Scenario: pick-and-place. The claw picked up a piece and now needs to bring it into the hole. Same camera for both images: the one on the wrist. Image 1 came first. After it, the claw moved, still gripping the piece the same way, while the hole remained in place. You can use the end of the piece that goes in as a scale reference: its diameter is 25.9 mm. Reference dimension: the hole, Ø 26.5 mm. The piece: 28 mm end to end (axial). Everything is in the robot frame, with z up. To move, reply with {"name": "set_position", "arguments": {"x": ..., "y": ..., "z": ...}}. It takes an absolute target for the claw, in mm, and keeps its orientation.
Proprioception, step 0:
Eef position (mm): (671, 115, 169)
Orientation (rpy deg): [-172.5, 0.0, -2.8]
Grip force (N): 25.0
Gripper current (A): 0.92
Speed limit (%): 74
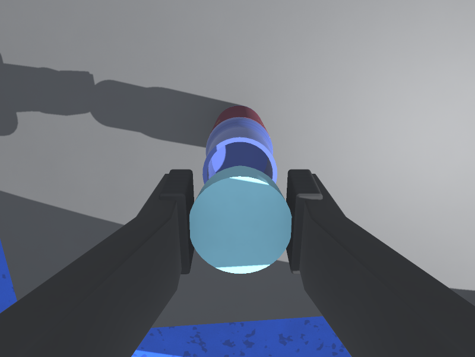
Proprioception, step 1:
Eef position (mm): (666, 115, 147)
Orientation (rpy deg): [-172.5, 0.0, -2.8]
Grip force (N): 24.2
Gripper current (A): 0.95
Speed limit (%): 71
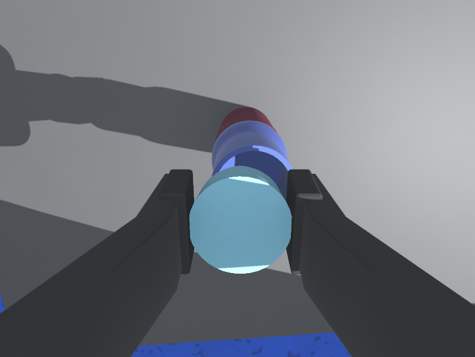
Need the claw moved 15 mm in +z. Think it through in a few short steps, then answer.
Now at (666, 115, 147)
Move by (0, 0, 15)
x: 666 + 0 = 666
y: 115 + 0 = 115
z: 147 + 15 = 162
So: {"name": "set_position", "arguments": {"x": 666, "y": 115, "z": 162}}

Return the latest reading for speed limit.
71%
